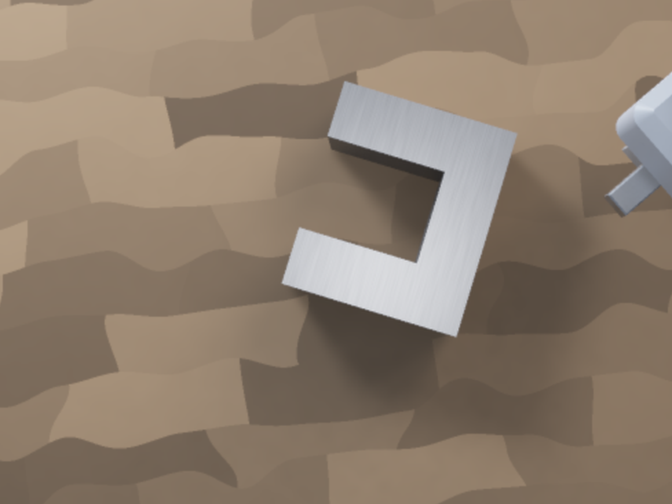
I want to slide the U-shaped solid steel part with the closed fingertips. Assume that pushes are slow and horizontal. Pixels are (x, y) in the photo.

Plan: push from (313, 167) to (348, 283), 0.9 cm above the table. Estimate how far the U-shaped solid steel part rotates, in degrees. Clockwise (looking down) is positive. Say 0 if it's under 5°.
-26
